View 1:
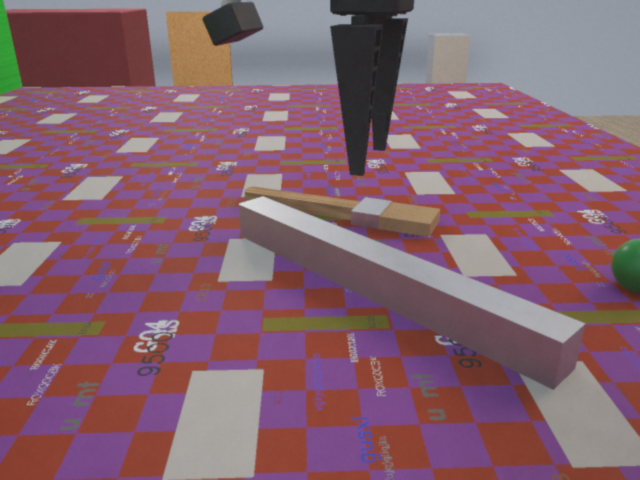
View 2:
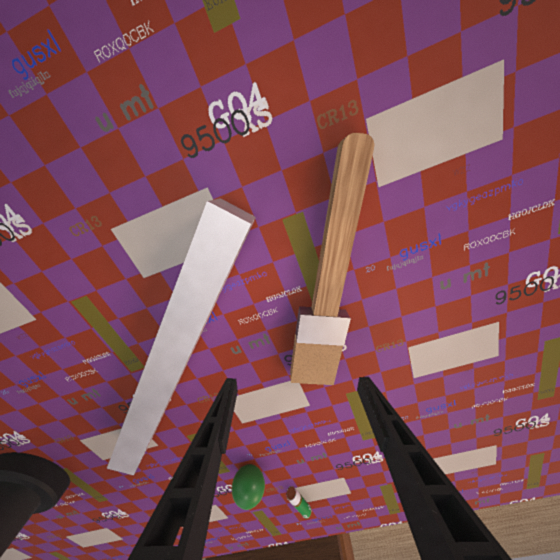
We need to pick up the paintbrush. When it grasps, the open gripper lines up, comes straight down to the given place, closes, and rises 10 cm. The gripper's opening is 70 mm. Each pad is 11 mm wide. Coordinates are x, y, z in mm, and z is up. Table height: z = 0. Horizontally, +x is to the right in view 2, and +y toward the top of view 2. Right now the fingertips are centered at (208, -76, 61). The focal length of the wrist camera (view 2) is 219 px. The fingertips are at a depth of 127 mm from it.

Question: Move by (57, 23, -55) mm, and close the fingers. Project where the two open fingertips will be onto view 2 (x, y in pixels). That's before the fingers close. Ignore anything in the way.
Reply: (320, 303) and (410, 302)

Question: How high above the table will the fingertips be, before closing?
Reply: 6 mm

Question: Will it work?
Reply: No.
